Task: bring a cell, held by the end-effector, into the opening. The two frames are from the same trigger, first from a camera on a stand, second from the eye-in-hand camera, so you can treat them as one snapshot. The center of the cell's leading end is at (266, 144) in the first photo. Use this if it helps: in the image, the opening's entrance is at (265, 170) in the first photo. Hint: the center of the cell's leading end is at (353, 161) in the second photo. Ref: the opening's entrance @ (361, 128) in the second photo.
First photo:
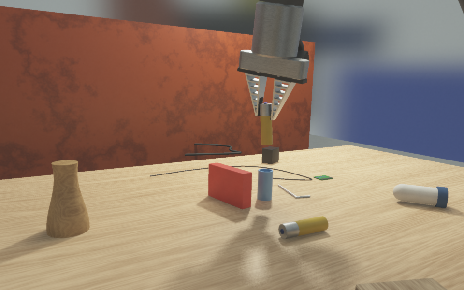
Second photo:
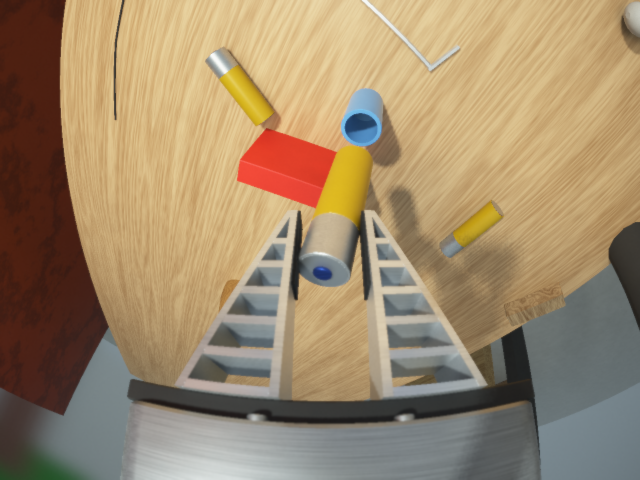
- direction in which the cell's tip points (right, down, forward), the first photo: [0.05, 0.98, 0.21]
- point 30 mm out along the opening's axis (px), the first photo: (266, 152)
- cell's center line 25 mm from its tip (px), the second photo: (344, 194)
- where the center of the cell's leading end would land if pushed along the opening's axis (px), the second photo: (361, 127)
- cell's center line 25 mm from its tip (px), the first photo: (266, 128)
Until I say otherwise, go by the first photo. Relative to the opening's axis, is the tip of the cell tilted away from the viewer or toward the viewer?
away
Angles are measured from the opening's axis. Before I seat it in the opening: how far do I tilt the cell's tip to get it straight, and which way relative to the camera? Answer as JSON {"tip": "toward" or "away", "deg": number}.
{"tip": "toward", "deg": 3}
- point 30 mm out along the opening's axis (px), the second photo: (356, 150)
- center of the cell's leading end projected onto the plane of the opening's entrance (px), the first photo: (265, 170)
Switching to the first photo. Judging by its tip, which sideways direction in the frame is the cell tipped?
Right
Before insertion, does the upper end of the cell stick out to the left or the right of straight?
left
